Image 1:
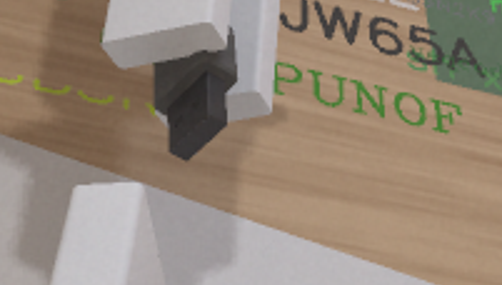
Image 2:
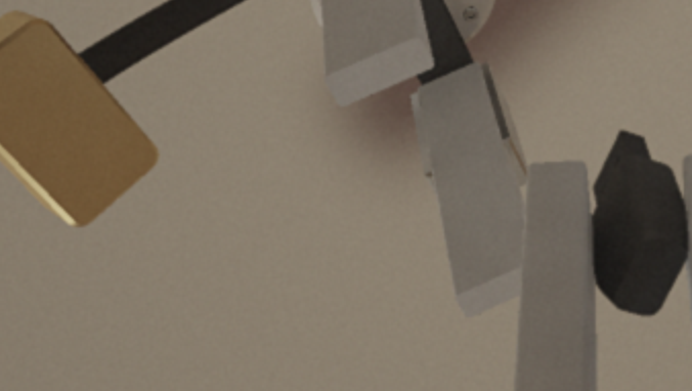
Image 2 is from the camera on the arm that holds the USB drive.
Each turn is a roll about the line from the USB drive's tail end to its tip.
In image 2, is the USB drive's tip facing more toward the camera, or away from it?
away

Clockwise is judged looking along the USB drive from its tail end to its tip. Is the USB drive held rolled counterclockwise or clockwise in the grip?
clockwise
